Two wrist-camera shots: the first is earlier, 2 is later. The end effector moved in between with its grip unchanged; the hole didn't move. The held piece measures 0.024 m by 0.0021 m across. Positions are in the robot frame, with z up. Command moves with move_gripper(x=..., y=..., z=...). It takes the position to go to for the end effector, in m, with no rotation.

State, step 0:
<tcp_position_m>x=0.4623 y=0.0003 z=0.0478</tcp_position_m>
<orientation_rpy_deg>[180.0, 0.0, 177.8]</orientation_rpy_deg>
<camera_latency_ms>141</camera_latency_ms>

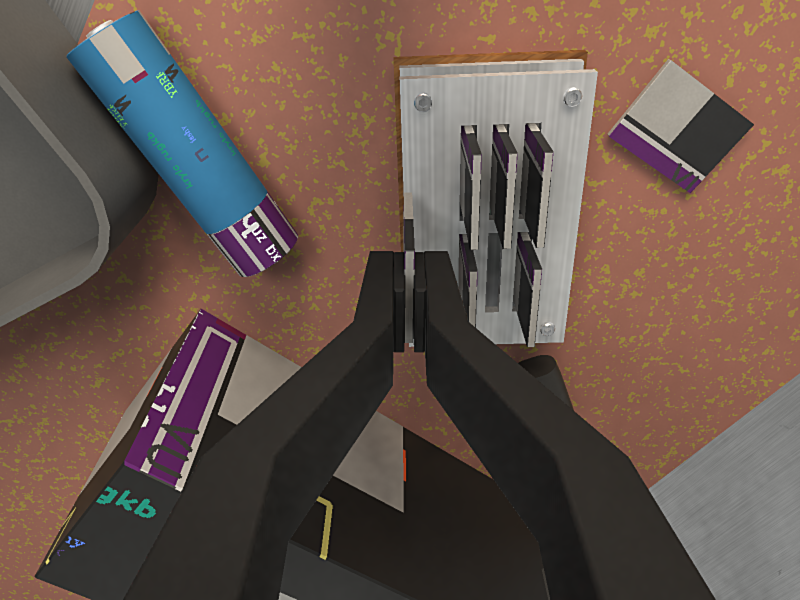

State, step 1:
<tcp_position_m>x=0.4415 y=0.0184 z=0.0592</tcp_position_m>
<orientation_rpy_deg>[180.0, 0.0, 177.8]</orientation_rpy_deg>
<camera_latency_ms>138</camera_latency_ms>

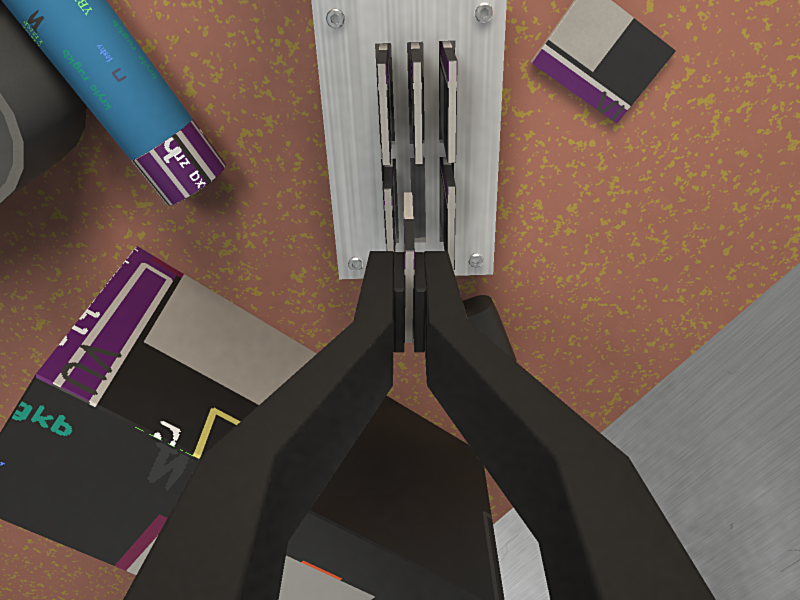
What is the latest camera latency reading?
138 ms

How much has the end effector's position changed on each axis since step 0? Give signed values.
x=-0.0208 y=0.0181 z=0.0114
